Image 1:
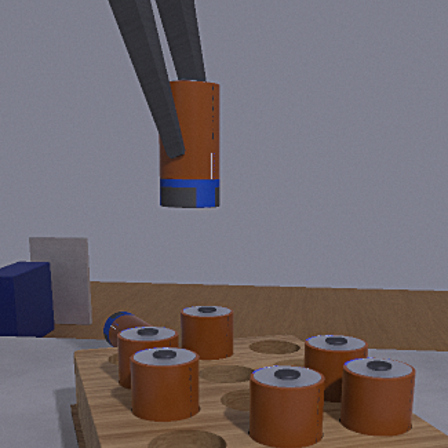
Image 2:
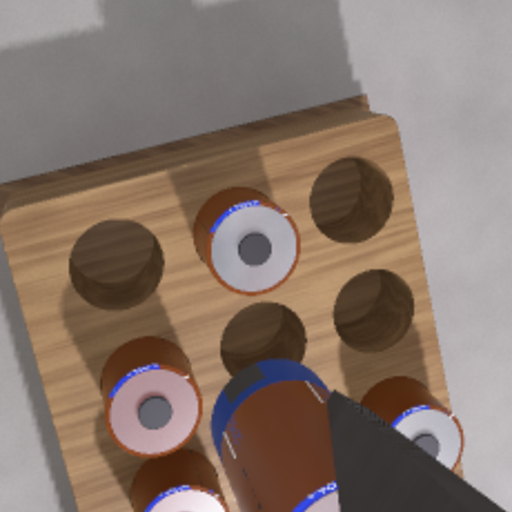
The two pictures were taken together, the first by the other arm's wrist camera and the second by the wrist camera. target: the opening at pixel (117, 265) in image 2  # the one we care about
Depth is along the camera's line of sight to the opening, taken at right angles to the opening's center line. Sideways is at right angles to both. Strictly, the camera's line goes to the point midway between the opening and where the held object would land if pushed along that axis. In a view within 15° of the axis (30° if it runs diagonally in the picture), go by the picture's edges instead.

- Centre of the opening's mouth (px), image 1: x=135, y=358
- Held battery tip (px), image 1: x=190, y=206
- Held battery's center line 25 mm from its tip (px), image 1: x=189, y=146
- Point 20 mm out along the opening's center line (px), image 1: x=134, y=318
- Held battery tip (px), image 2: x=271, y=418
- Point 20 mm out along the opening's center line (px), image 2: x=122, y=284
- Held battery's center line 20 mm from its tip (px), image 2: x=298, y=464
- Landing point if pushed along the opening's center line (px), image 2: x=211, y=311
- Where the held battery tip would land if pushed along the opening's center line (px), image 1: x=192, y=366
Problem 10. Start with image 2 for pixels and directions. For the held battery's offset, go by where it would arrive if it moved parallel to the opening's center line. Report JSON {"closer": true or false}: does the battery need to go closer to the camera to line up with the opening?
{"closer": true}
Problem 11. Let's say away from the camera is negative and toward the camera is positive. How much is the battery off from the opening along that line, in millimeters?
-24.2 mm
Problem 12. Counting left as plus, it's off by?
-19.4 mm
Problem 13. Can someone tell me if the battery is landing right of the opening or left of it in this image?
It's landing right of it.
